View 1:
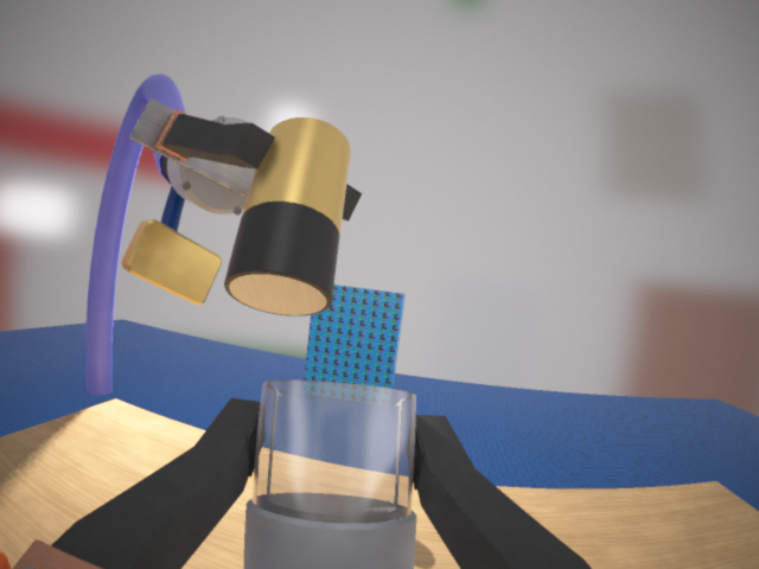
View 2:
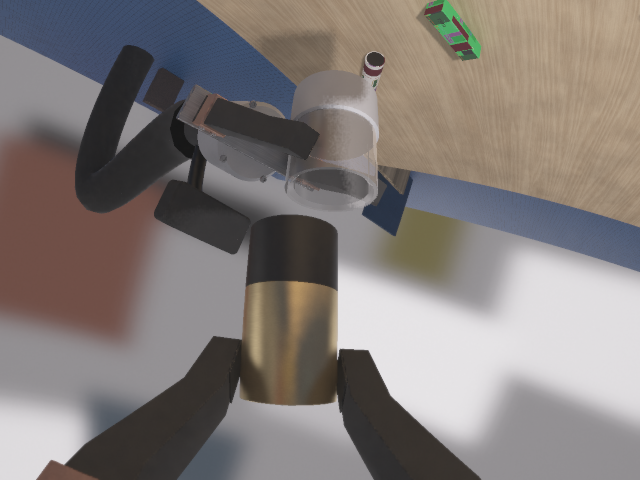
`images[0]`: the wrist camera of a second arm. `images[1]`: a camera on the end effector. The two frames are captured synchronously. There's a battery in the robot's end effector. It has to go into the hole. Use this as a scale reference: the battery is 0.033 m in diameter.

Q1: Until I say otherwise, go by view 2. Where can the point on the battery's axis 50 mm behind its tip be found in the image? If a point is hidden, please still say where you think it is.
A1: (288, 368)
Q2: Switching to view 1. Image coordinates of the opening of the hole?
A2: (339, 393)
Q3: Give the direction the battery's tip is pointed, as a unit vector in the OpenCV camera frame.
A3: [-0.05, 0.90, -0.43]
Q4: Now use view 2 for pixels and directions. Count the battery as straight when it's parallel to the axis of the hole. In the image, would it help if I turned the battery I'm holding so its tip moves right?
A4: Yes
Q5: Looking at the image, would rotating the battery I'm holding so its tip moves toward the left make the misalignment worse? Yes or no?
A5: Yes
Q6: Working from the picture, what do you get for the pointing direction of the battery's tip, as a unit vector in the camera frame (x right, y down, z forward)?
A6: [0.02, -0.93, 0.37]
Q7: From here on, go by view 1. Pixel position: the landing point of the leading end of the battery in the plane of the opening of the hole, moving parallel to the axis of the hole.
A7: (265, 386)
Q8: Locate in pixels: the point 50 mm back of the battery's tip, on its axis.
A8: (302, 170)
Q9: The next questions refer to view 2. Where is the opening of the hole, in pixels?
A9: (331, 192)
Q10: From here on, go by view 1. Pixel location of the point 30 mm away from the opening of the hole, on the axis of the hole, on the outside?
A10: (347, 292)
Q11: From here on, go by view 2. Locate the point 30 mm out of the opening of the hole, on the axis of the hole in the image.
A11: (327, 255)
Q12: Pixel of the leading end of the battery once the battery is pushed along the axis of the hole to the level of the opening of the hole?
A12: (300, 172)
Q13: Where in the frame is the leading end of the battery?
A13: (294, 232)
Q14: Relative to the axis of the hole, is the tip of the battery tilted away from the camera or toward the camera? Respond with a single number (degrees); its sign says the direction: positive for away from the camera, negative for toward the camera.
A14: 1.6
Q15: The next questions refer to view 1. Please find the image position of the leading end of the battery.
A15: (277, 296)
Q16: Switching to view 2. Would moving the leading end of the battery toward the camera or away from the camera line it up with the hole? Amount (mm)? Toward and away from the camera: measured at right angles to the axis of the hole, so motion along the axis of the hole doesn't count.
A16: Away, 15.4 mm
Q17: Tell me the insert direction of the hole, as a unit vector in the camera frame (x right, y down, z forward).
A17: [0.06, -0.94, 0.34]
